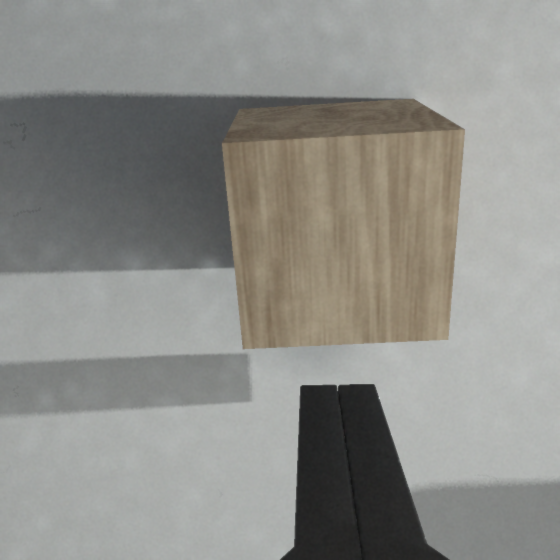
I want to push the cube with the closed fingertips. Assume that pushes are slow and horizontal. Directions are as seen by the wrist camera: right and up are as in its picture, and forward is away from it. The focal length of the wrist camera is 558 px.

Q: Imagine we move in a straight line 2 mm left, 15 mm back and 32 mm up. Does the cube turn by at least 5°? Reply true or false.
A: false

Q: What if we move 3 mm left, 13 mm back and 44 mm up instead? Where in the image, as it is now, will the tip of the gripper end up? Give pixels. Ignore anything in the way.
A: (330, 209)

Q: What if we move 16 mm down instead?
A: (337, 480)
